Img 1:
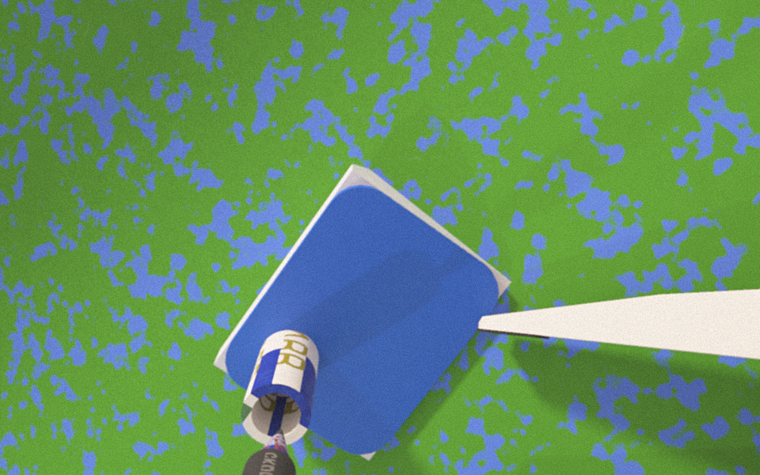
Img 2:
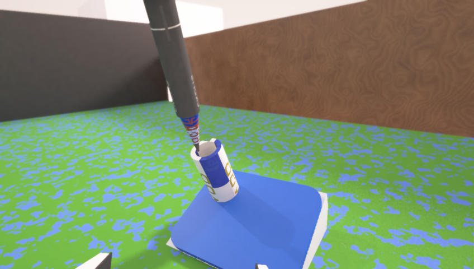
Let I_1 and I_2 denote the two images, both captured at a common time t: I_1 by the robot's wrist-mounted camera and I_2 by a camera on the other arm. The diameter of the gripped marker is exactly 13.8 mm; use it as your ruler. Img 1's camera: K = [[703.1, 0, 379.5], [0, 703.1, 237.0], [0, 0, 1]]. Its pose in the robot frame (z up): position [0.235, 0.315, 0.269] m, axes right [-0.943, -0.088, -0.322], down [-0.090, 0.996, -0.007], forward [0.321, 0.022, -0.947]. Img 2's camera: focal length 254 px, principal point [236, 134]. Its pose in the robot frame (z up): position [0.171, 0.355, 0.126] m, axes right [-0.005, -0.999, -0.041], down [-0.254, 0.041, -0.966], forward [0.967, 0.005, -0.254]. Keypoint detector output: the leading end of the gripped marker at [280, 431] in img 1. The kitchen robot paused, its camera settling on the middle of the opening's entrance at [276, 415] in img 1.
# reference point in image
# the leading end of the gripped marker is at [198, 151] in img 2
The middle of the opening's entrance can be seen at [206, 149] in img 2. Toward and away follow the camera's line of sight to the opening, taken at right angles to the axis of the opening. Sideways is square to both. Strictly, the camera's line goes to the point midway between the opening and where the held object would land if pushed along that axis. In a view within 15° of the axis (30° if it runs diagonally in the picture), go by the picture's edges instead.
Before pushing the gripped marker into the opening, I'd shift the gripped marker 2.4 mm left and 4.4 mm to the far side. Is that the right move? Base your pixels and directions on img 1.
No. That move goes the wrong way. Swing the gripped marker's back end 9.2° to the far side, pivoting on its leading end. Shift the gripped marker 2.4 mm left and 4.4 mm to the near side. Then slide it straight in.
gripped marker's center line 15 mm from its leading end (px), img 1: [275, 451]
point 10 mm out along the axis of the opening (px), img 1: [272, 432]
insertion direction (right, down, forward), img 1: [-0.03, -0.26, 0.97]
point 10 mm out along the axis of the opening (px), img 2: [200, 137]
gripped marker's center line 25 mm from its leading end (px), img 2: [189, 118]
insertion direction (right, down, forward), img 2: [0.27, 0.77, 0.58]
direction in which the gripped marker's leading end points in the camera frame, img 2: [0.11, 0.80, 0.59]
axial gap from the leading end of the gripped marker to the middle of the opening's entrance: 1.2 mm
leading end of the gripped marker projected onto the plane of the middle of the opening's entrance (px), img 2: [199, 152]
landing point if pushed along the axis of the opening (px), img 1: [281, 429]

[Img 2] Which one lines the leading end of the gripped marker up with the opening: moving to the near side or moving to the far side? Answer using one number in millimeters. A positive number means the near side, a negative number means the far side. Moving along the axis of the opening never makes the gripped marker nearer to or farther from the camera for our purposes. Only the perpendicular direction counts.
-0.1
